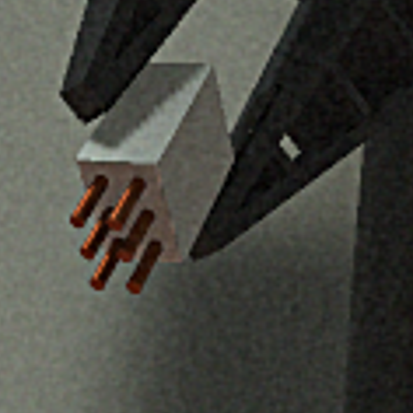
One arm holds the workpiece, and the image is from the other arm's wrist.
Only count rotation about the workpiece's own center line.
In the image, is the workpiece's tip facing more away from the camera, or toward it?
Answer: Toward
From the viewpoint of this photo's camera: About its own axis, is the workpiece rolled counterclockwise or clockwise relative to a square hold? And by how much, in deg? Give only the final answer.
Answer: 29° clockwise
